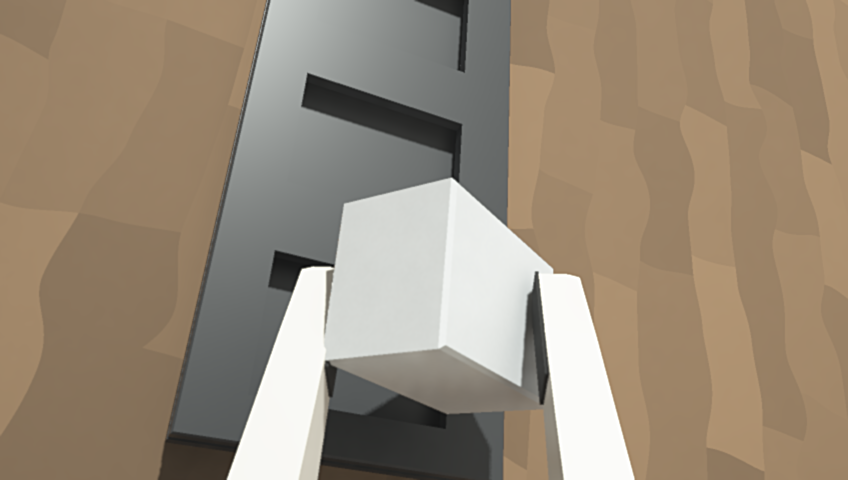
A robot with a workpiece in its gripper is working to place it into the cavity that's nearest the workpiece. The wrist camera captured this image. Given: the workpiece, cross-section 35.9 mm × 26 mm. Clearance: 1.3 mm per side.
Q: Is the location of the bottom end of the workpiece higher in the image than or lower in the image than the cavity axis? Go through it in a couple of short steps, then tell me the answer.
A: Leading end at (395, 315), cavity at (360, 339)
Gap along the axis ≈ 18.1 mm
Pushed straight in, it lands at (360, 345)
Its miss has a component of 5.8 px down in the image
Scale that way ≈ 4.97 px/mm
Offset = 5.8 / 4.97 = 1.2 mm
Answer: Lower

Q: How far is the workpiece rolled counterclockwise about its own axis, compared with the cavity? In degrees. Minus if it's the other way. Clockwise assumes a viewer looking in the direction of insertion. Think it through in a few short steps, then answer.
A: Across its leading end, its midline runs from (388, 386) to (402, 251)
Matched to the cavity, that would run from (387, 385) to (403, 251)
So it's rolled about 1° counterclockwise
Answer: 1

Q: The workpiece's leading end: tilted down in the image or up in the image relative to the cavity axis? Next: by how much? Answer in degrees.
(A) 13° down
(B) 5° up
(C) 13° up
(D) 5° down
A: B

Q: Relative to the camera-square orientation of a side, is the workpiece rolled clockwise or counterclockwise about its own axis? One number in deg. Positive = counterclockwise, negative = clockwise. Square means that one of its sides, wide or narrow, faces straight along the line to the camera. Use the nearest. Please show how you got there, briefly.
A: Across its leading end, its midline runs from (388, 386) to (402, 251)
Square to the camera, that would run from (405, 387) to (386, 245)
So it's rolled about 23° clockwise
Answer: -23

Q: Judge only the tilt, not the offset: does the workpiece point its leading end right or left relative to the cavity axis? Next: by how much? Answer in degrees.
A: 33° left

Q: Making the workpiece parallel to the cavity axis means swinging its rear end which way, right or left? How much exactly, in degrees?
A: 33° left

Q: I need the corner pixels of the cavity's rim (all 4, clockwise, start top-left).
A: (274, 249), (453, 293), (446, 429), (248, 394)

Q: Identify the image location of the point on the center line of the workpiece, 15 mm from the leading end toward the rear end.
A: (471, 305)

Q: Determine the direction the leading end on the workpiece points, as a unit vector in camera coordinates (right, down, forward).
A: [-0.84, 0.16, 0.52]
